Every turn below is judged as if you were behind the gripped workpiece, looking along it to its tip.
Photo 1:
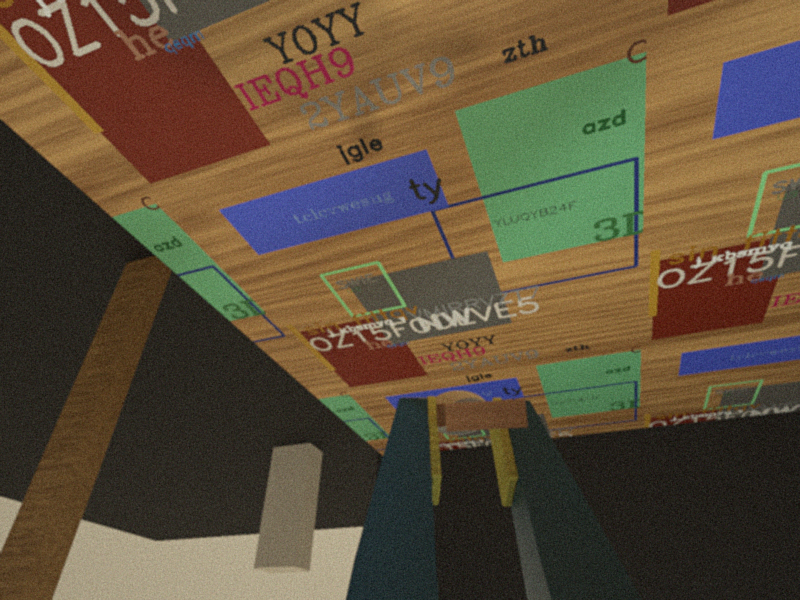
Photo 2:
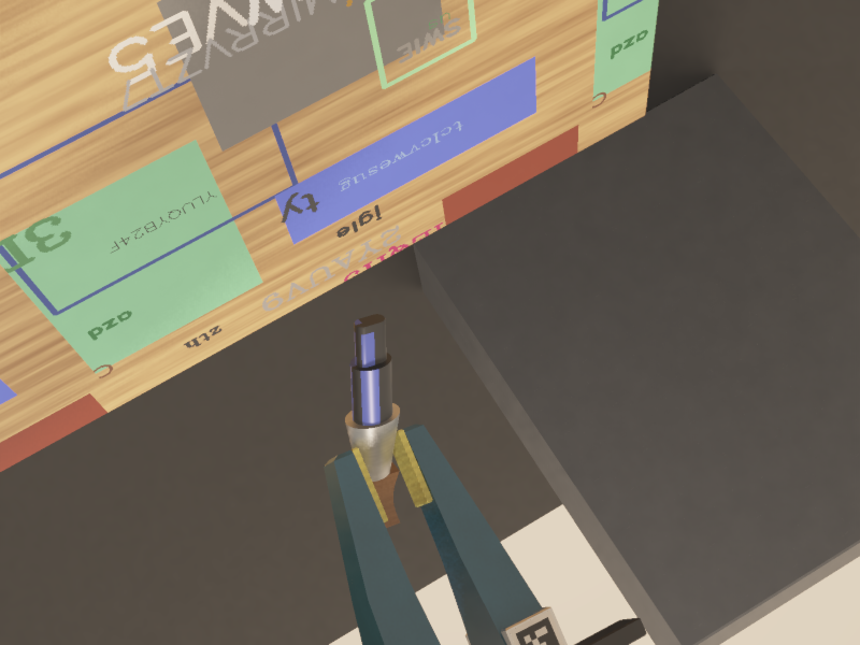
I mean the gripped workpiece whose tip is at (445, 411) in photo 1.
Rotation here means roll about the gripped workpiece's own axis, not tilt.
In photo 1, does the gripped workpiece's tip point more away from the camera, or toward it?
away
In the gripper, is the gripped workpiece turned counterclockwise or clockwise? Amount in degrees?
4 deg counterclockwise
